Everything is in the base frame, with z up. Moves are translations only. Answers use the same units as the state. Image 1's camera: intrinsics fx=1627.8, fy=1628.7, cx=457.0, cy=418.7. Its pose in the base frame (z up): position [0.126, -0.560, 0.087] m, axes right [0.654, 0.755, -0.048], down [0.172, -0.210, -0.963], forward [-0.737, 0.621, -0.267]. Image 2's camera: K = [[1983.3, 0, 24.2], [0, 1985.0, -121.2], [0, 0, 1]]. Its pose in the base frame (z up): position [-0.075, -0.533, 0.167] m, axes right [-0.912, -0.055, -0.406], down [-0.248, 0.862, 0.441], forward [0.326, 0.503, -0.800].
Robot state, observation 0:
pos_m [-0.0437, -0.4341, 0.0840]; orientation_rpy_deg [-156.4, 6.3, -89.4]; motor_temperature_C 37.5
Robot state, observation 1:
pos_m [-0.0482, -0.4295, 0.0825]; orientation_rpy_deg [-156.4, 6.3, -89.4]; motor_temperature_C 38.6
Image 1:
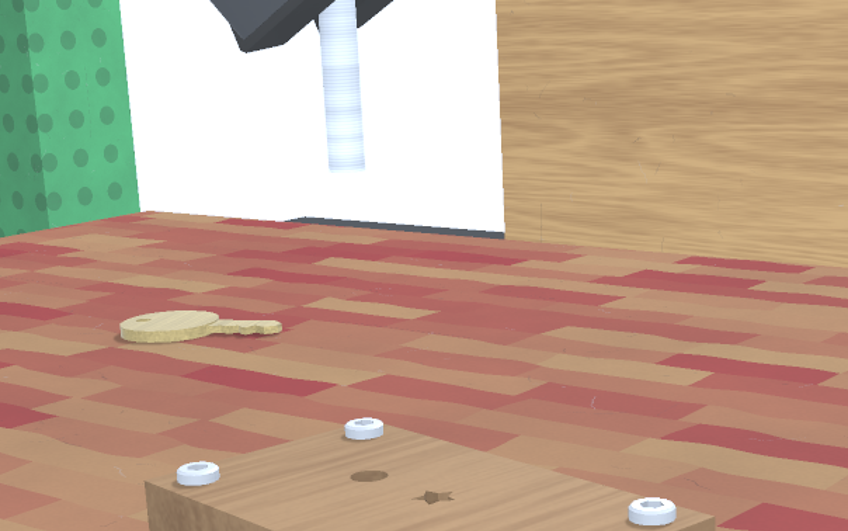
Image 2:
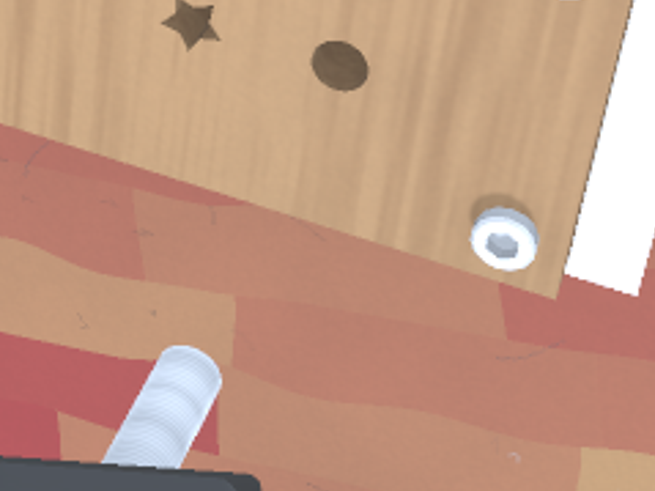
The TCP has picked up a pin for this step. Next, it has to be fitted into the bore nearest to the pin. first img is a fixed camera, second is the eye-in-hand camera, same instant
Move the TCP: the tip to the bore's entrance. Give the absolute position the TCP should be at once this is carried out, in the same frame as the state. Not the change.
[-0.0473, -0.4299, 0.0404]
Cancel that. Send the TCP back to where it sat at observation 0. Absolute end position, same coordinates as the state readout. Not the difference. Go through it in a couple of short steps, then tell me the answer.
Now at [-0.0482, -0.4295, 0.0825]
Move by [0.0045, -0.0046, 0.0015]
x: -0.0482 + 0.0045 = -0.0437
y: -0.4295 - 0.0046 = -0.4341
z: 0.0825 + 0.0015 = 0.0840
So: [-0.0437, -0.4341, 0.0840]
